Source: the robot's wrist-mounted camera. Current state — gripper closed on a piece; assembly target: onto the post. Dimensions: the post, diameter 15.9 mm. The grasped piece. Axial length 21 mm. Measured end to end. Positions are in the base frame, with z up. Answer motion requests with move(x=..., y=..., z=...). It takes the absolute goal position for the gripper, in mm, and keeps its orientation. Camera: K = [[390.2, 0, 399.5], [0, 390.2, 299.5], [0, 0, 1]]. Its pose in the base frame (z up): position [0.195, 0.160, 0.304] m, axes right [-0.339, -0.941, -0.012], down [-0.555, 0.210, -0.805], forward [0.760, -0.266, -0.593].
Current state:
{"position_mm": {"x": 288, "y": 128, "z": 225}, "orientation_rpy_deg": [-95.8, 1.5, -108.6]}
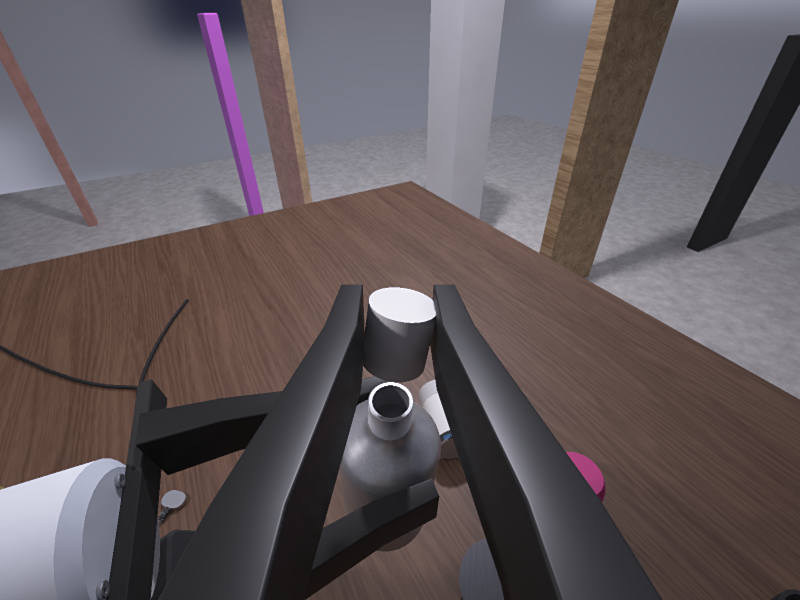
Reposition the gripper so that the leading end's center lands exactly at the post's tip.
move(x=287, y=129, z=207)
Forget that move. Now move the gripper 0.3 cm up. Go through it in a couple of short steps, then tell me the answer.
Now at {"x": 288, "y": 128, "z": 225}
Move by {"x": 0, "y": 0, "z": 3}
x: 288 + 0 = 288
y: 128 + 0 = 128
z: 225 + 3 = 228
So: move(x=288, y=128, z=228)
